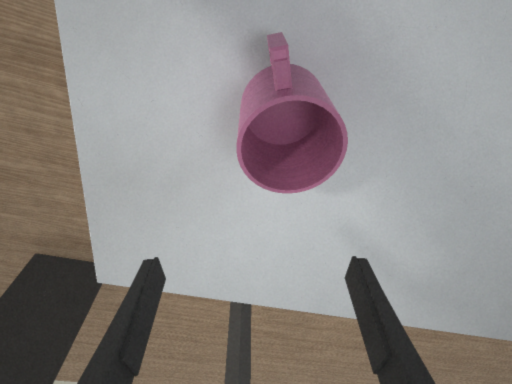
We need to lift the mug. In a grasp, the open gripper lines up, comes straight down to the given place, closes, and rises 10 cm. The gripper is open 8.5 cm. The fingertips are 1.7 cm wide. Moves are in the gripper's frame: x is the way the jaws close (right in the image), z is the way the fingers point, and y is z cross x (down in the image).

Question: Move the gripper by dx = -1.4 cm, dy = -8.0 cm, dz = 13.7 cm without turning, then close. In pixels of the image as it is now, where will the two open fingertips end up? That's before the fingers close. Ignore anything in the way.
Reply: [169, 23] and [296, 23]

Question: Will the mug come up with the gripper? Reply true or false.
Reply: false

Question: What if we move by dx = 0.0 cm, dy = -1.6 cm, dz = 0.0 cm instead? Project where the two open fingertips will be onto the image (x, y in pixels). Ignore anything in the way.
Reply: [154, 244] and [355, 243]

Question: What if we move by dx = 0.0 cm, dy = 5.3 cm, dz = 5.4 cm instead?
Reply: [198, 249] and [312, 248]

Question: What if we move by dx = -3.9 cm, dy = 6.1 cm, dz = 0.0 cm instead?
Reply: [121, 329] and [262, 328]

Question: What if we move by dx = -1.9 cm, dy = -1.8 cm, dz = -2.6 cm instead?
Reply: [73, 300] and [322, 298]

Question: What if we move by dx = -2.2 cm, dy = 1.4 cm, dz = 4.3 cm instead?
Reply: [150, 221] and [287, 221]

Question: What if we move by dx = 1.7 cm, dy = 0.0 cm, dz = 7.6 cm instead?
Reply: [217, 172] and [341, 172]

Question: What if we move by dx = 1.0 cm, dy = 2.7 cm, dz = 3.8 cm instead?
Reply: [203, 242] and [337, 241]
